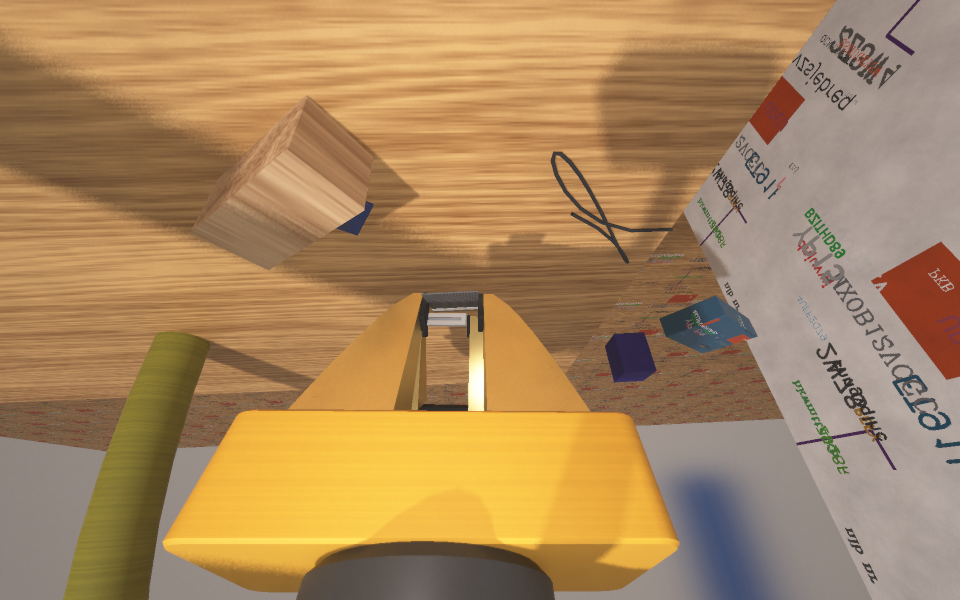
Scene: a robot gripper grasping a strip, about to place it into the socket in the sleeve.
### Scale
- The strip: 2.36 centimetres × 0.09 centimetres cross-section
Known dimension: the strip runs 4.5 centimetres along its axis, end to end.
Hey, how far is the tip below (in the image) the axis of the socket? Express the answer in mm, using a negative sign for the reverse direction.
0
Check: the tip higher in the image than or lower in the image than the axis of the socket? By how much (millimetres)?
0 mm
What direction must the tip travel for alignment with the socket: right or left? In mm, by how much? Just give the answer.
left, 18 mm
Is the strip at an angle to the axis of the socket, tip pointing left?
yes
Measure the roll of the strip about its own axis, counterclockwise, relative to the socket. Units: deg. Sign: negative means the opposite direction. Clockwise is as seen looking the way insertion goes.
3
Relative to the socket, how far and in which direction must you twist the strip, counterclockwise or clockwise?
Twist it 3° clockwise.
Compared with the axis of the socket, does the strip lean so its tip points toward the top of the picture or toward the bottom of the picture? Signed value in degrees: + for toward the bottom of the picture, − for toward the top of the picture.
4
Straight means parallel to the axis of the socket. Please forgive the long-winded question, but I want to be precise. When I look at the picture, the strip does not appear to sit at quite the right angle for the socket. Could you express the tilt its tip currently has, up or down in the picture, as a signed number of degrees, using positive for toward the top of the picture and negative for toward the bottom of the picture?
-4°
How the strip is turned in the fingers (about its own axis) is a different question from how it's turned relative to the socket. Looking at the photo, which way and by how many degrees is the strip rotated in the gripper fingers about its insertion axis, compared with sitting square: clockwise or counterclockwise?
counterclockwise, 3°
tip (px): [456, 310]
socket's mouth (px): [444, 318]
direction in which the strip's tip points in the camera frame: [-0.01, 0.20, 0.98]
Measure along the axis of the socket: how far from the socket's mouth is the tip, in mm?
Can't tell exactly from nearly end-on: about 40 to 66 mm. A side view would settle it.
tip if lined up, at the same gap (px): [424, 311]
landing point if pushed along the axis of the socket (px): [468, 318]
